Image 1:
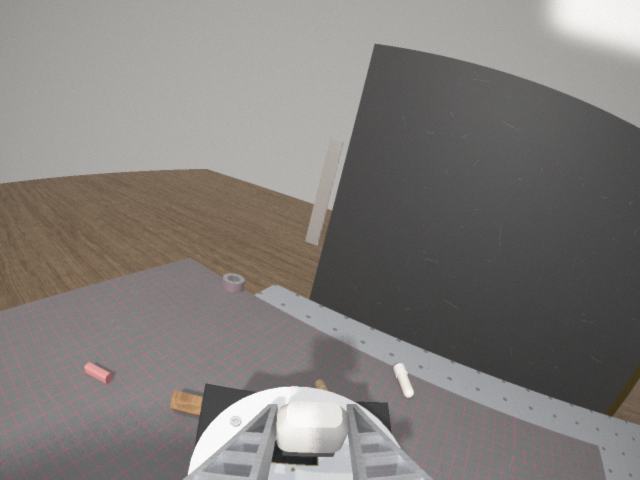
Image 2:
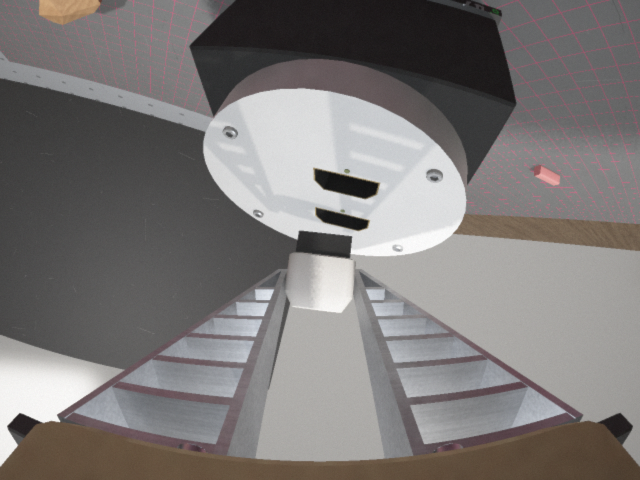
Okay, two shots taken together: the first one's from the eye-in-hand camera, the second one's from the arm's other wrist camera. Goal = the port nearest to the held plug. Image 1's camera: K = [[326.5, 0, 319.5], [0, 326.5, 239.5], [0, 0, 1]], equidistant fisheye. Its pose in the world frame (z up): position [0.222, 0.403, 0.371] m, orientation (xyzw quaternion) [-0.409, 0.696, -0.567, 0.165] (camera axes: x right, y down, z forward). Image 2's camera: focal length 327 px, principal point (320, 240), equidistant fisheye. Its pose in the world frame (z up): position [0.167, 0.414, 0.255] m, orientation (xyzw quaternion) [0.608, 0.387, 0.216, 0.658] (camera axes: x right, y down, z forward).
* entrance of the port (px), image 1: (293, 452)
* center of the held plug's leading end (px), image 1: (307, 445)
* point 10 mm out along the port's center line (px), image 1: (297, 447)
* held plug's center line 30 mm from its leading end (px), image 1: (314, 415)
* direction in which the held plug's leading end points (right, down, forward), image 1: [-0.11, 0.85, 0.51]
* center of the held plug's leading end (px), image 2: (325, 236)
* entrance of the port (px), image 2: (341, 220)
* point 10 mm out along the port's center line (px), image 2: (336, 240)
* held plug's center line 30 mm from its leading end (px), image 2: (317, 306)
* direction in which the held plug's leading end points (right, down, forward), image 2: [0.12, -0.96, 0.25]
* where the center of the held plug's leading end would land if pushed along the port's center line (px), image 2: (330, 219)
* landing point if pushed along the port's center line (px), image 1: (303, 449)
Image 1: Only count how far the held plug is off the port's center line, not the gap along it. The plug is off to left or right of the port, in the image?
Right
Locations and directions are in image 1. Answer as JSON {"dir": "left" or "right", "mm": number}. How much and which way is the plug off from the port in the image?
{"dir": "right", "mm": 4.9}
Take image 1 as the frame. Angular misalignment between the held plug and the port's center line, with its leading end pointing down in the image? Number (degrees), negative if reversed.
9
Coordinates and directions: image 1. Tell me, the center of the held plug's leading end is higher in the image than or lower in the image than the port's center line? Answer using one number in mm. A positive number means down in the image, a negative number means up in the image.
-1.8
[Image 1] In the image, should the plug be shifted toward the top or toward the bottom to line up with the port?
Toward the bottom
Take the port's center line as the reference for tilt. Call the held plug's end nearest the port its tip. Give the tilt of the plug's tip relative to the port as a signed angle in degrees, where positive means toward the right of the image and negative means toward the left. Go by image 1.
+8°
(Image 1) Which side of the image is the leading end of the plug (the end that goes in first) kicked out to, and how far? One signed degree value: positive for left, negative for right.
-8°
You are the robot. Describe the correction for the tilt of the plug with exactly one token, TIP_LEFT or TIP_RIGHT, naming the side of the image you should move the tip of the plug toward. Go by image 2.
TIP_RIGHT
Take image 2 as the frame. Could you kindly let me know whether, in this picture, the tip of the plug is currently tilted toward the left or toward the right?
The tip is tilted toward the left.
